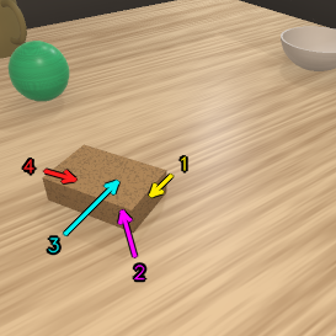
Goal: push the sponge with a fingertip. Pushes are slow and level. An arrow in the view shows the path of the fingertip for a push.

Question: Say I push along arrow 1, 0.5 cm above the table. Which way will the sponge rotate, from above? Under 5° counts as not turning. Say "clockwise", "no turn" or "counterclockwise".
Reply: clockwise
